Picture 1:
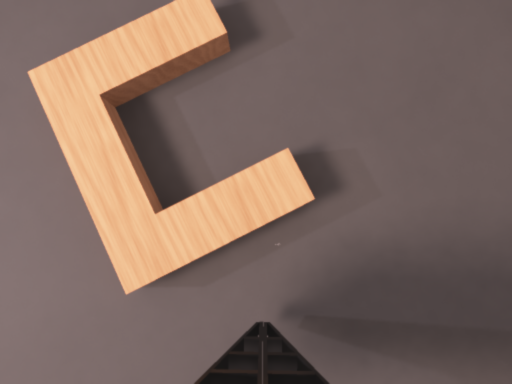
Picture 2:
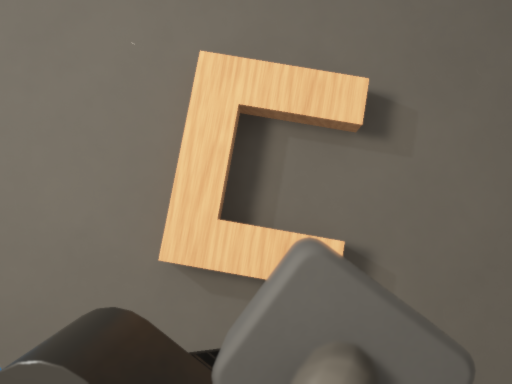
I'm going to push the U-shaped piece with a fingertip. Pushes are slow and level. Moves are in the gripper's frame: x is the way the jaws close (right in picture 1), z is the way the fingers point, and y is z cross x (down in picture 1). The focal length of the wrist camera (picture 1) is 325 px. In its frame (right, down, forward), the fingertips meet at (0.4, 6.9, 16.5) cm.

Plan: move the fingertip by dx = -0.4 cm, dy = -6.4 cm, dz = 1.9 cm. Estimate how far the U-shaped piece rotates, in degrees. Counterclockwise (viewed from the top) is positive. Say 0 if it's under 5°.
9

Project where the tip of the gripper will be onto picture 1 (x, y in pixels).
(256, 196)

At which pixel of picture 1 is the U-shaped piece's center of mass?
(155, 146)
